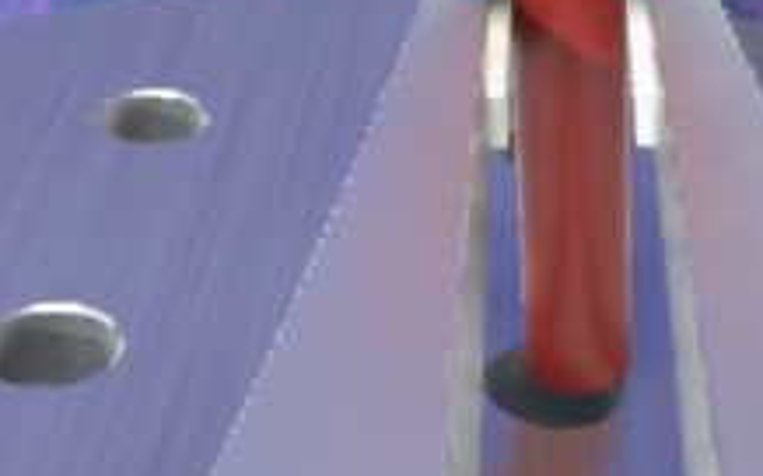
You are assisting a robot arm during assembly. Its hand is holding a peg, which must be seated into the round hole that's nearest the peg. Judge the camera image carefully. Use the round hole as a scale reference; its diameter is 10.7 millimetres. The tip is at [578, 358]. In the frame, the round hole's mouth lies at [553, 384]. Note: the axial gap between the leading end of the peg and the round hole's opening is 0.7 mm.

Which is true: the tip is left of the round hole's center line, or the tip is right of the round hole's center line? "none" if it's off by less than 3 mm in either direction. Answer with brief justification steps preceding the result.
Tip at [578, 358], round hole at [553, 384]
Gap along the axis ≈ 0.7 mm
Pushed straight in, it lands at [577, 366]
Its miss has a component of 21.5 px right
Scale that way ≈ 12.51 px/mm
Offset = 21.5 / 12.51 = 1.7 mm
Answer: none

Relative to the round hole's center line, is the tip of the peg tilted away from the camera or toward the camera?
Away

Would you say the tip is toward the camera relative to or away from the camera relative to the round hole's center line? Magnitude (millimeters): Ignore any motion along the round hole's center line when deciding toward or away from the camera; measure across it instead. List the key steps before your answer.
Tip at [578, 358], round hole at [553, 384]
Gap along the axis ≈ 0.7 mm
Pushed straight in, it lands at [577, 366]
Its miss has a component of 20.4 px away from the camera
Scale that way ≈ 7.27 px/mm
Offset = 20.4 / 7.27 = 2.8 mm
Answer: Away, 2.8 mm

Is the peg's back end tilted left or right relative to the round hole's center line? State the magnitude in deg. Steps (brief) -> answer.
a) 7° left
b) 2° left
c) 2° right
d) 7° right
Tip at [578, 358]
30 mm back along its center line: [568, 26]
If it were straight, that would be at [616, 16]
The difference has a component of 46.6 px left
At about 13.32 px/mm, that's 46.6 / 13.32 = 3.5 mm
Its back end leans asin(3.5 / 30) = 7° that way, so its tip points right
Answer: a

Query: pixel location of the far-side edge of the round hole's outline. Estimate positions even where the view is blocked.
[558, 346]

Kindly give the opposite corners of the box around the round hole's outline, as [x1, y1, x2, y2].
[487, 345, 620, 425]

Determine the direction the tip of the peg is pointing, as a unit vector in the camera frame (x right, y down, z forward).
[0.03, 0.93, 0.36]

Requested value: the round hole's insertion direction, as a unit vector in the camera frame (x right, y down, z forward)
[-0.09, 0.95, 0.30]

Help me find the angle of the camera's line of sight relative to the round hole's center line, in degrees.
56°

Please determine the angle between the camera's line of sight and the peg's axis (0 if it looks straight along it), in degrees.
53°
